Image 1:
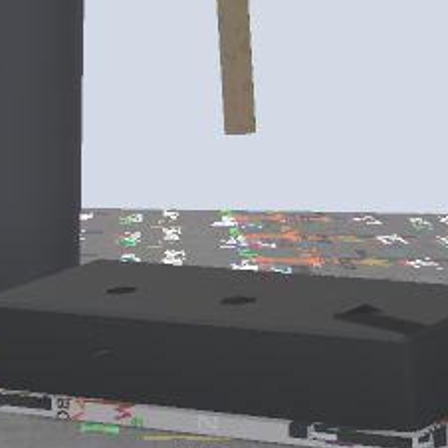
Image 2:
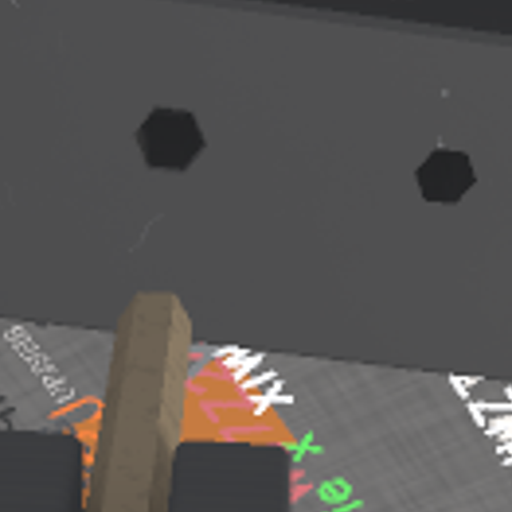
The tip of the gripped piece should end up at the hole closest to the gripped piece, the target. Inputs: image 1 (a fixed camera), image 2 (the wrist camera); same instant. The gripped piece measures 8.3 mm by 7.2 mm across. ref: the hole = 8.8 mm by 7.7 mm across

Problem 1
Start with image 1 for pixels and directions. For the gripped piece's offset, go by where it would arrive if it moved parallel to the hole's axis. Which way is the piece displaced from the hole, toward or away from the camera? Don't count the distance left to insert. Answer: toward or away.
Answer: away
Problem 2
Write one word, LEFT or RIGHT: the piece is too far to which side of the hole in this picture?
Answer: RIGHT
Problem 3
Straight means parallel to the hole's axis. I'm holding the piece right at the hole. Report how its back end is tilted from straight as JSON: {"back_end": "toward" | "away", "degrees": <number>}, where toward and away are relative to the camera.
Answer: {"back_end": "toward", "degrees": 2}
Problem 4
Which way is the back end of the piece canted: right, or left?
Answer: It's canted right.
